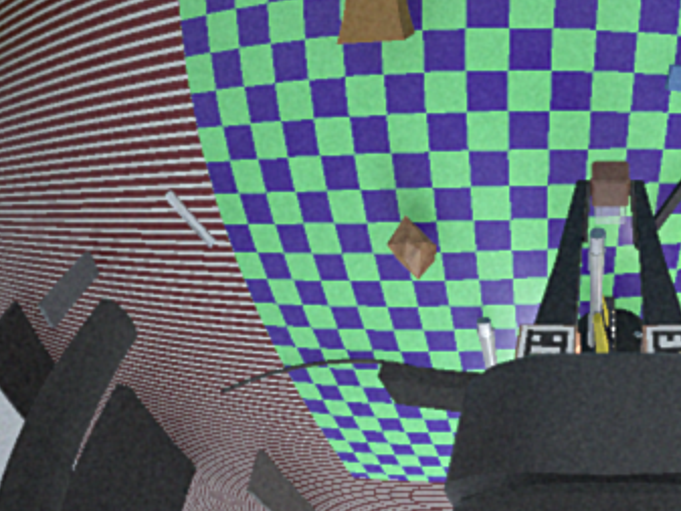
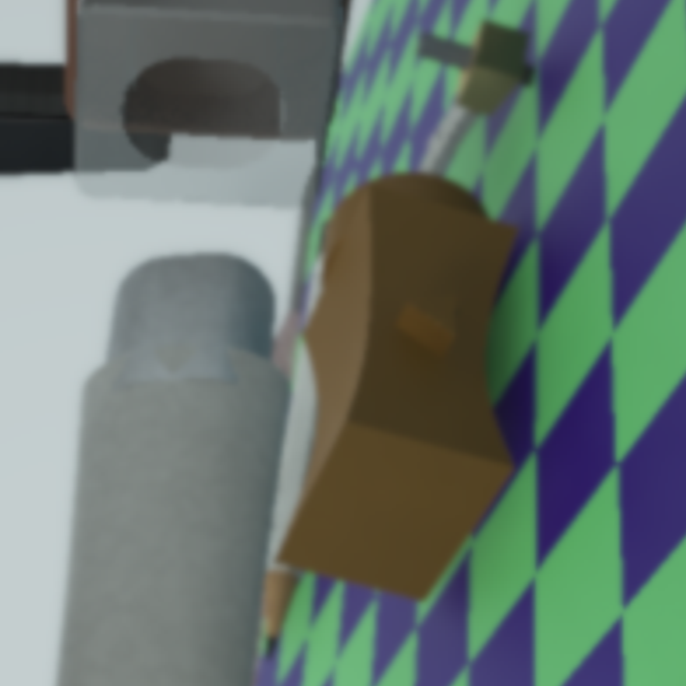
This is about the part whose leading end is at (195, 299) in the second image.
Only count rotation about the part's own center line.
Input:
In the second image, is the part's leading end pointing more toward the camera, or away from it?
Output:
away
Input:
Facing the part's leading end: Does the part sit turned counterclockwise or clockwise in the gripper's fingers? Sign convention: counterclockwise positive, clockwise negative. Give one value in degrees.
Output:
-12
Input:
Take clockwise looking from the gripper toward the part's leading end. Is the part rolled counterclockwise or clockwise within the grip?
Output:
counterclockwise
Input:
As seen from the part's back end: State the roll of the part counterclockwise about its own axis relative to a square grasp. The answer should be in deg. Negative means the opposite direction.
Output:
12
